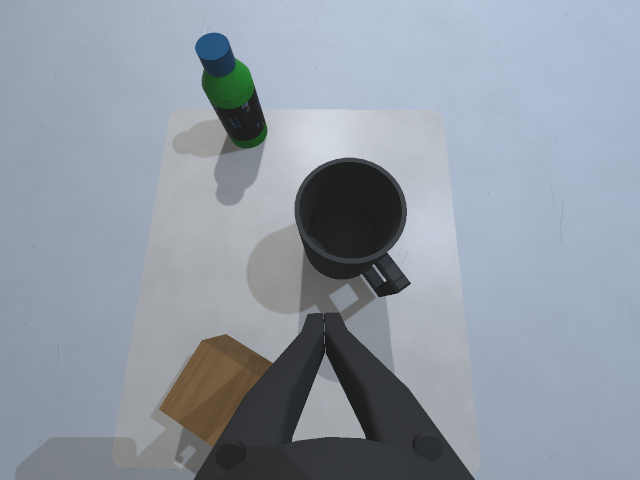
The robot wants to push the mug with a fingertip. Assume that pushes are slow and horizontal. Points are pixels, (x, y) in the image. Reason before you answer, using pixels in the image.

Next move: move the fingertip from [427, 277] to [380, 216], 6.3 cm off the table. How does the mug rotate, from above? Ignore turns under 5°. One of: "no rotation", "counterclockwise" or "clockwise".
Center of mass: [348, 236]
Looking along the push, its line passes 2.9 cm right of the center of mass.
Pushing on the right turns it counterclockwise.
Answer: counterclockwise
